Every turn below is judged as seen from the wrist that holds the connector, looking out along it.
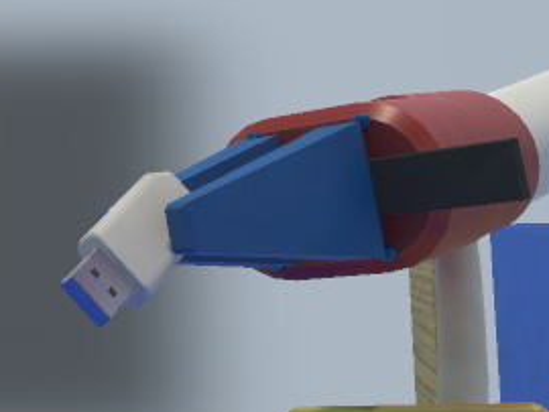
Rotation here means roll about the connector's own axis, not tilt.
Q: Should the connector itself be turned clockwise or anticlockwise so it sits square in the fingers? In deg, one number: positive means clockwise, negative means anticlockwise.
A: -26
